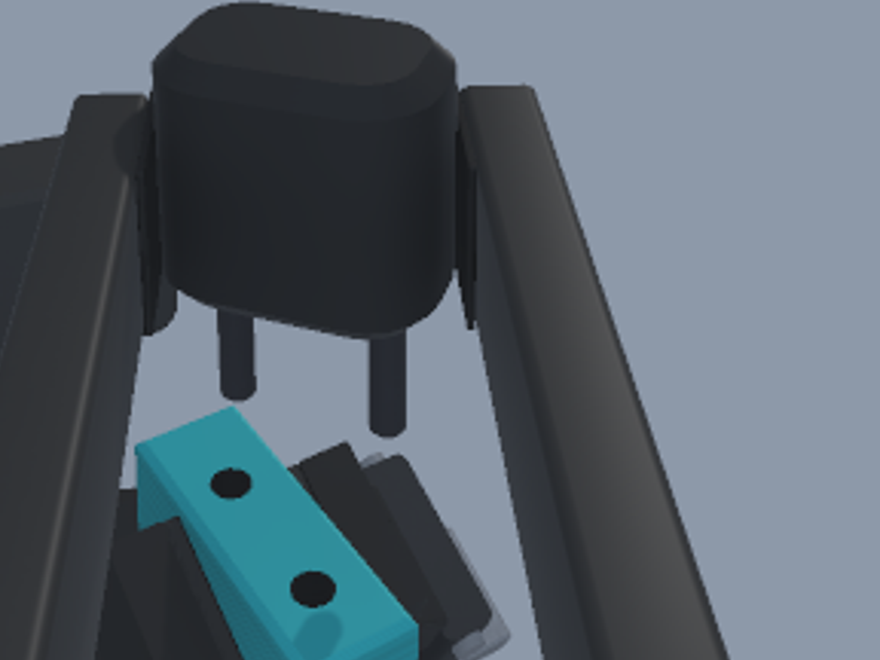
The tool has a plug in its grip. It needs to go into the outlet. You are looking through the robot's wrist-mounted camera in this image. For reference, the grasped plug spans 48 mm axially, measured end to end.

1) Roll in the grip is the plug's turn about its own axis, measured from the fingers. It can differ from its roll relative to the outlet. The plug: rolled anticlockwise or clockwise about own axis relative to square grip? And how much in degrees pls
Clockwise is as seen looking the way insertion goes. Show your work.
Across its tip, its midline runs from [222, 389] to [404, 432]
Square in the fingers, that would run from [214, 412] to [408, 408]
So it's rolled about 22° clockwise
=> Clockwise, 22°

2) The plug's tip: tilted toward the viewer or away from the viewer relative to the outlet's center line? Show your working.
If it were straight, the plug would be seen about 50° from end-on
It's seen about 52° from end-on
Its back end leans 52 - 50 = 2° away from the viewer, so its tip points toward the viewer
=> Toward

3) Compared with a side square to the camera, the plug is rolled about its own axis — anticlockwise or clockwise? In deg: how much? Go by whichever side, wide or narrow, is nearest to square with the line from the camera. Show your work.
Across its tip, its midline runs from [222, 389] to [404, 432]
Square to the camera, that would run from [214, 412] to [408, 408]
So it's rolled about 22° clockwise
=> Clockwise, 22°

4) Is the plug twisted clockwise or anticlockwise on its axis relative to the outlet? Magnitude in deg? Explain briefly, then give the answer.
Across its tip, its midline runs from [222, 389] to [404, 432]
Matched to the outlet, that would run from [262, 359] to [365, 467]
So it's rolled about 37° anticlockwise
=> Anticlockwise, 37°

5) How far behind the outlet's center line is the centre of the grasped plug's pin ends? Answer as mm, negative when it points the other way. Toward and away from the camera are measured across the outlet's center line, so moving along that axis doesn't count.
+6.5

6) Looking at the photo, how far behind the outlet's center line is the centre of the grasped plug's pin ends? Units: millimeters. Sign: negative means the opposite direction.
+6.5

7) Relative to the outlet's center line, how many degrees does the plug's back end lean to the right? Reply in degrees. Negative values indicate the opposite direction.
-1
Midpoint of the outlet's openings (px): [270, 533]
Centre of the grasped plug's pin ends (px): [311, 410]
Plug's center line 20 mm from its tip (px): [308, 263]
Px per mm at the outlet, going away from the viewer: 6.5
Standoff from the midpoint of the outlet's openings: 12.1 mm
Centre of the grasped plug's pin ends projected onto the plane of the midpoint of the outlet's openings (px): [311, 493]
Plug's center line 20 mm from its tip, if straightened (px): [311, 266]
